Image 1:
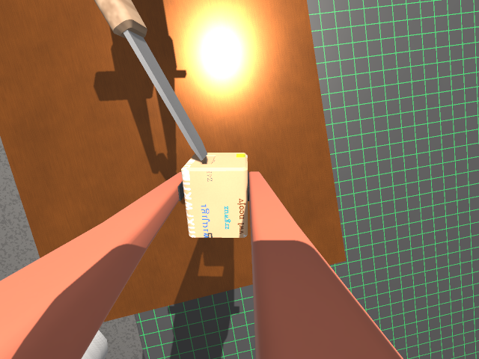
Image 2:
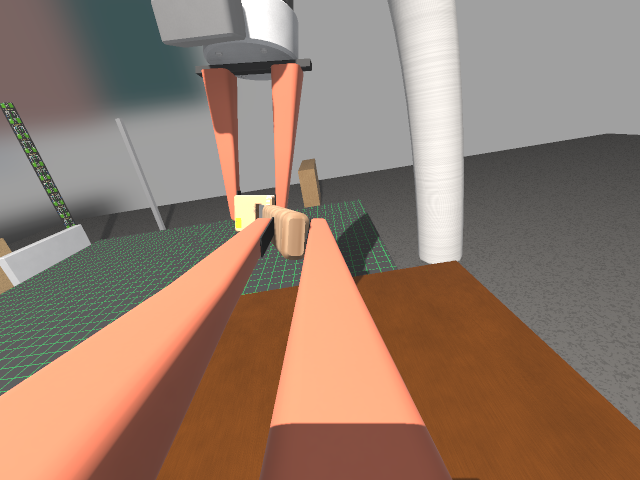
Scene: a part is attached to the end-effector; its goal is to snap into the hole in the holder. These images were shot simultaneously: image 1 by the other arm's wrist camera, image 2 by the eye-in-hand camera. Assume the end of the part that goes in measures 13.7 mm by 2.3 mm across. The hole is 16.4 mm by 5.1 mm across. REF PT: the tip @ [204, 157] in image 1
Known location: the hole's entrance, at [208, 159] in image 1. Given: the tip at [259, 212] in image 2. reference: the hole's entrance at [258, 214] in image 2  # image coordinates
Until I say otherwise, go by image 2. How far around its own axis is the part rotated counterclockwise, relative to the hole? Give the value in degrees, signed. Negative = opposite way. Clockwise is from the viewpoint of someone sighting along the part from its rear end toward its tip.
-3
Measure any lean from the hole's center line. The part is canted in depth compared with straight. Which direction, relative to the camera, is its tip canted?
Away from the camera
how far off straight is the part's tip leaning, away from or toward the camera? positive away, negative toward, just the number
+26°
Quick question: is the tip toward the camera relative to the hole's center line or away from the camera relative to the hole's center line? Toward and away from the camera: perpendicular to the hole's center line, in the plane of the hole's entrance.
Toward
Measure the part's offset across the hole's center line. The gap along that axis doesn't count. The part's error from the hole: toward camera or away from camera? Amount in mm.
Toward camera, 2 mm.
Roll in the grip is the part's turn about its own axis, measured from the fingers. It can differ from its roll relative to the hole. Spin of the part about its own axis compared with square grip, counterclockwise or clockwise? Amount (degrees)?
Clockwise, 3 deg
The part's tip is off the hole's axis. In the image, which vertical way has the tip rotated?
Up
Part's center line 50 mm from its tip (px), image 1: [150, 64]
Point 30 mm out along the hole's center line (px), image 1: [204, 100]
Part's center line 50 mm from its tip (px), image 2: [267, 217]
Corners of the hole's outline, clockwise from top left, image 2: [255, 204], [261, 204], [261, 224], [255, 224]
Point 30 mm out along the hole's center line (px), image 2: [243, 216]
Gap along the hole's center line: 2 mm
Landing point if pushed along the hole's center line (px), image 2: [260, 212]
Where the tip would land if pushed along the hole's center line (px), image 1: [204, 160]
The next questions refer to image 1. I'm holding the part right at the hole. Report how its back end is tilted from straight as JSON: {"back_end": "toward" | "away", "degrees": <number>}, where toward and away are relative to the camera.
{"back_end": "away", "degrees": 7}
